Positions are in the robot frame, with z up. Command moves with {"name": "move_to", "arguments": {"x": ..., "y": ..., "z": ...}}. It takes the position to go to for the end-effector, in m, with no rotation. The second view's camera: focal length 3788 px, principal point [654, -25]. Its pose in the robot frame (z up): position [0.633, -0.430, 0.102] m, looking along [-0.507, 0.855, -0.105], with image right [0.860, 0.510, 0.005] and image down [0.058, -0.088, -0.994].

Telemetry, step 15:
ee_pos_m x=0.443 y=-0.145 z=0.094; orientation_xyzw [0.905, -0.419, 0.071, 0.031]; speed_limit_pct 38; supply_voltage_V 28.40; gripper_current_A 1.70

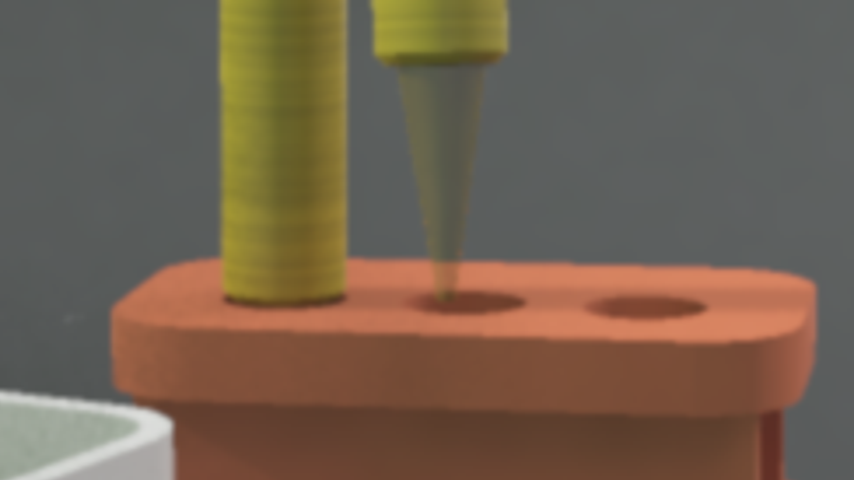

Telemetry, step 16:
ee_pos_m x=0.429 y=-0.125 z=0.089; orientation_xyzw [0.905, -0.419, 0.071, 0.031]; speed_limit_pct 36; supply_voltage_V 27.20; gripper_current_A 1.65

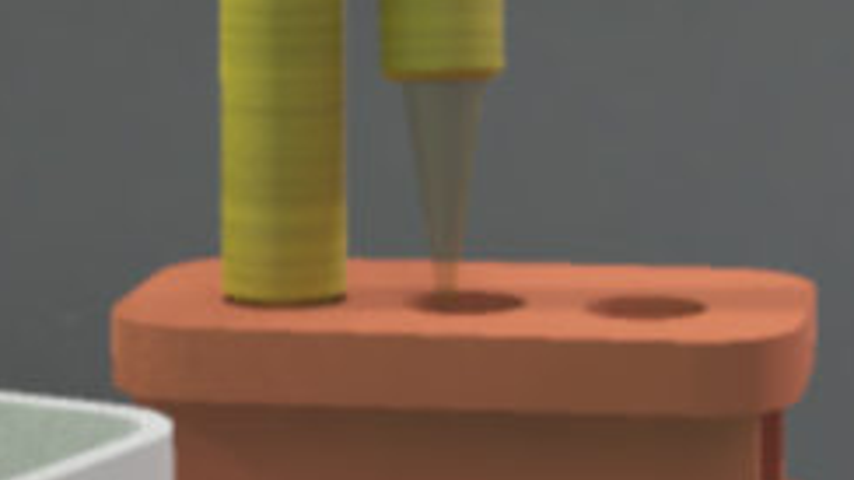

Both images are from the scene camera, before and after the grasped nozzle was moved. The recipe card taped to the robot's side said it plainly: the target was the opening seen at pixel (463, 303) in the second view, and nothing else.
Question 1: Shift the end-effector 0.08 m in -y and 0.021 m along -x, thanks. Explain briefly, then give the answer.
Now at x=0.429 y=-0.125 z=0.089
Move by x=-0.021 y=-0.080 z=0.000
x: 0.429 - 0.021 = 0.408
y: -0.125 - 0.080 = -0.205
z: 0.089 + 0.000 = 0.089
So: {"name": "move_to", "arguments": {"x": 0.408, "y": -0.205, "z": 0.089}}
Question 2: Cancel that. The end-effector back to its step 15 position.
{"name": "move_to", "arguments": {"x": 0.443, "y": -0.145, "z": 0.094}}
